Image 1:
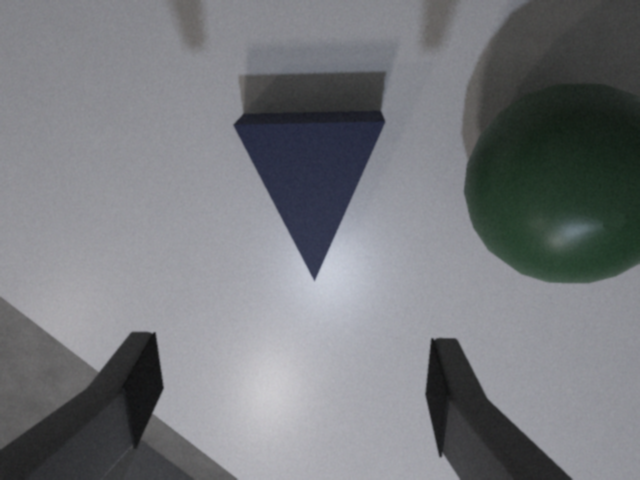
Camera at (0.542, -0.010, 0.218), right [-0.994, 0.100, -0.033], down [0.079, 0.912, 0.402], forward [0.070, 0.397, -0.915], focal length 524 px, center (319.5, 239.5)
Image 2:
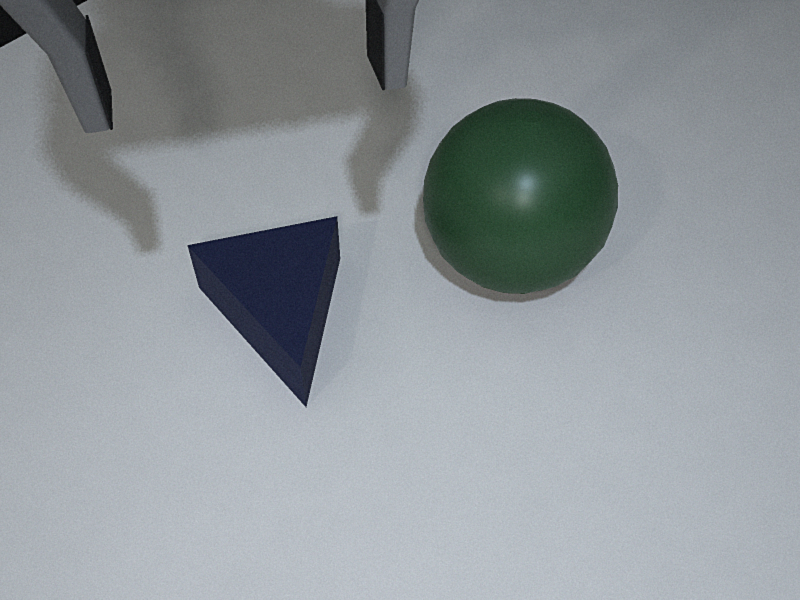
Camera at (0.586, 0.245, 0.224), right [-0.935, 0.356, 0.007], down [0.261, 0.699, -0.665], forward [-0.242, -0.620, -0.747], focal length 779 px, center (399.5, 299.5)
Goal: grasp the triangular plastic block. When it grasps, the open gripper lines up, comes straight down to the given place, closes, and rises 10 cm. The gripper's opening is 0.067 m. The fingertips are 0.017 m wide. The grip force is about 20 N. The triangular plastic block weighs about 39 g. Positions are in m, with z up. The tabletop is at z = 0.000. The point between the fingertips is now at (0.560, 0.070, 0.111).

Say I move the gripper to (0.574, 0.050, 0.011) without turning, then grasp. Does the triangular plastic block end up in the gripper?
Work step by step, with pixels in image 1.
Open fingertips: (192, 174) and (355, 176)
Their height above the table: 0.011 m
Way in: a finger hits the triangular plastic block at (358, 164).
Answer: No
